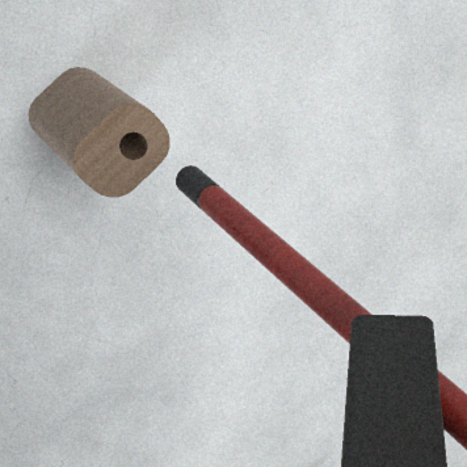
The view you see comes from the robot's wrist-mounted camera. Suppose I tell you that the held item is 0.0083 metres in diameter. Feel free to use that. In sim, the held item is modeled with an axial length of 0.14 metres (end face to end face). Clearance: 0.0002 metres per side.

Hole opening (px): (133, 146)
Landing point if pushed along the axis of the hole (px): (144, 144)
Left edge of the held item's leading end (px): (177, 181)
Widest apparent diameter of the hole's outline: 28 px
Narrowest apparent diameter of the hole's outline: 28 px
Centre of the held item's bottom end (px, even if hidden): (187, 177)
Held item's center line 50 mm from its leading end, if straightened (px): (279, 249)

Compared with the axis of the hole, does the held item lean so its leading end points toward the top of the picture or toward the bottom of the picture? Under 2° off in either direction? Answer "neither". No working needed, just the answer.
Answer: Up

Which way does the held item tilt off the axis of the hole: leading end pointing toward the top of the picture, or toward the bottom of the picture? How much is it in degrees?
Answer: Up, 6°
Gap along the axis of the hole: 31.1 mm

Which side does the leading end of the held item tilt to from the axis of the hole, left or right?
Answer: Left
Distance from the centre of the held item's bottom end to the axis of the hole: 3.4 mm
